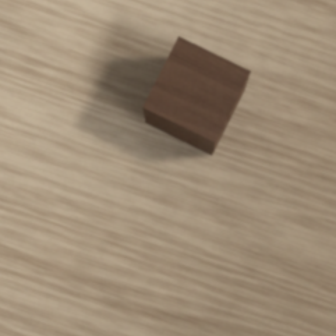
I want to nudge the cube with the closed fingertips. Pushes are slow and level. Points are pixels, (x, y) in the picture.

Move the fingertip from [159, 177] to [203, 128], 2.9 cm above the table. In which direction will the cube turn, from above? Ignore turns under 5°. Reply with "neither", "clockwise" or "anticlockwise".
anticlockwise
